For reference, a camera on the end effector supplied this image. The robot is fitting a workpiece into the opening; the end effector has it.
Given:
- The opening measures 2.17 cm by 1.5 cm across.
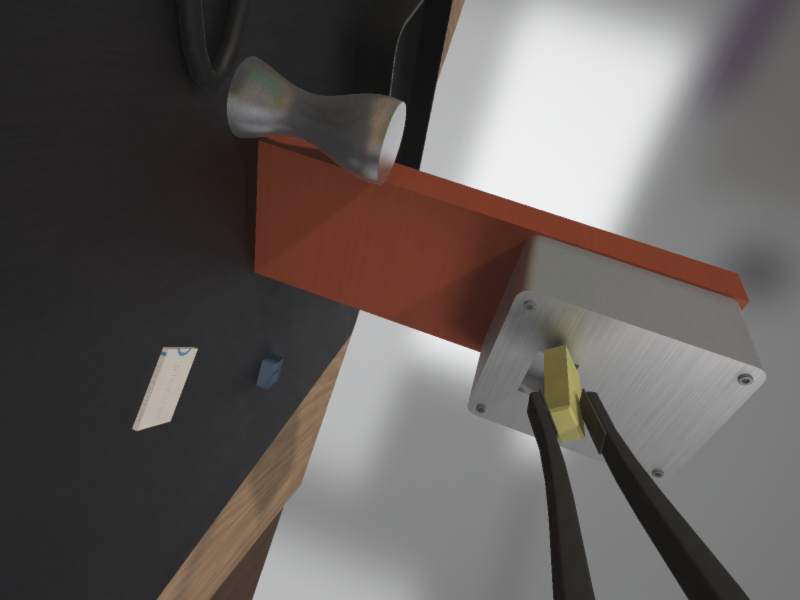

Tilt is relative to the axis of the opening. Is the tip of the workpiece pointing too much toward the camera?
No
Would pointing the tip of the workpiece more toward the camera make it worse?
No
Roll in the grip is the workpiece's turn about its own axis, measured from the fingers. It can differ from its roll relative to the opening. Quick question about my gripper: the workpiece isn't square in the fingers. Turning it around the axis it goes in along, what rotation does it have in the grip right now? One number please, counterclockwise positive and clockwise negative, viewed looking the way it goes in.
28°
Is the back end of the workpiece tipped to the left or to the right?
right
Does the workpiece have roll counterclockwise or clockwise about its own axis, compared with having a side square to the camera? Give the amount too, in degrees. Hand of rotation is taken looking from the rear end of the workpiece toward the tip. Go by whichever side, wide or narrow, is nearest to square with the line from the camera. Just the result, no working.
Counterclockwise, 16°
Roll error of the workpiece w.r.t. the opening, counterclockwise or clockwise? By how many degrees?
Counterclockwise, 41°
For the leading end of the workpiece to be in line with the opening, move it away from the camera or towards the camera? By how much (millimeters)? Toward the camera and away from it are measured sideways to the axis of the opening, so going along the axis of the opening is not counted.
Away, 10.4 mm
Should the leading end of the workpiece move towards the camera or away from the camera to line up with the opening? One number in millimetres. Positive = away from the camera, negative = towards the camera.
10.4
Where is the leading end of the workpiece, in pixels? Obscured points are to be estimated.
(561, 361)
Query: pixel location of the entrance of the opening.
(547, 378)
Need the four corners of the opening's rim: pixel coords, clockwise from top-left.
(538, 350), (579, 365), (555, 404), (517, 390)
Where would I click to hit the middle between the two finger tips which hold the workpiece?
(559, 398)
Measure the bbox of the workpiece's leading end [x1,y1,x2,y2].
[546, 345, 576, 376]
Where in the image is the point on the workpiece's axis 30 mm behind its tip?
(565, 424)
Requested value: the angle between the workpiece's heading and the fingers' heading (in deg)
14°
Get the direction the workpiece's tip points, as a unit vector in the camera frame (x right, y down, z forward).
[0.22, -0.54, 0.82]
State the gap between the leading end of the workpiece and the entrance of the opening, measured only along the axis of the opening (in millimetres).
1.7 mm
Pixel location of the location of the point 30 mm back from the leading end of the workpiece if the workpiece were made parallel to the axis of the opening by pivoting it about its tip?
(557, 426)
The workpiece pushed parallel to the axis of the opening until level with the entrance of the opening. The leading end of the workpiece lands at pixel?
(561, 358)
